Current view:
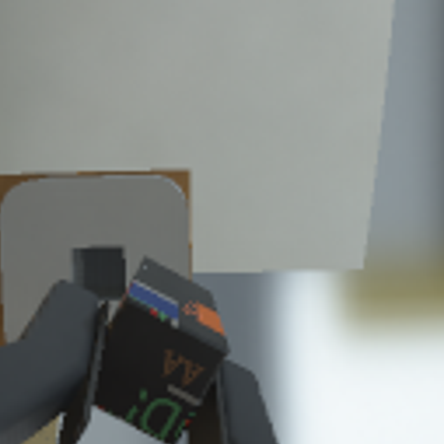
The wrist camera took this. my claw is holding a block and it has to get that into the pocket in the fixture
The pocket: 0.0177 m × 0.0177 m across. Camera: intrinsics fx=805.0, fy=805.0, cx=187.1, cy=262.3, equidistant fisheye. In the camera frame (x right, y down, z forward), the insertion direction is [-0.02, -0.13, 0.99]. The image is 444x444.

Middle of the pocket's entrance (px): (98, 273)
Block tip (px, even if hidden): (160, 306)
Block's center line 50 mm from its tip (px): (154, 351)
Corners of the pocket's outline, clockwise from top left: (71, 247), (124, 246), (126, 299), (73, 300)
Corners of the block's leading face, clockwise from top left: (146, 259), (207, 292), (174, 352), (113, 319)
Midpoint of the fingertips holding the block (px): (148, 350)
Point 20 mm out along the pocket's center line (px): (92, 283)
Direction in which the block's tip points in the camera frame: [-0.01, -0.09, 1.00]

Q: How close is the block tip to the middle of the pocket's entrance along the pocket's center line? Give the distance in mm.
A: Unclear from nearly end-on: about 62 to 89 mm. A look from the side would settle it.
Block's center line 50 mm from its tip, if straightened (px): (155, 362)
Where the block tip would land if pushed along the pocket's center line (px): (164, 258)

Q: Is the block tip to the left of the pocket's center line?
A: No

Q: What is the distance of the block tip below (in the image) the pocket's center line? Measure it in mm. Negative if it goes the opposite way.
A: -5

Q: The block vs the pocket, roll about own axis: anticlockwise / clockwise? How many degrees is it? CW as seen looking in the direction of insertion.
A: Clockwise, 30°

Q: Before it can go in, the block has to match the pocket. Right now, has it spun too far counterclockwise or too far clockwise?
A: clockwise

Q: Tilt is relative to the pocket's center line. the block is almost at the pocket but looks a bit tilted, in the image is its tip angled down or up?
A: its tip is angled down.

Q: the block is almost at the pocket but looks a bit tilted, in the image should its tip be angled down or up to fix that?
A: its tip should be angled up.
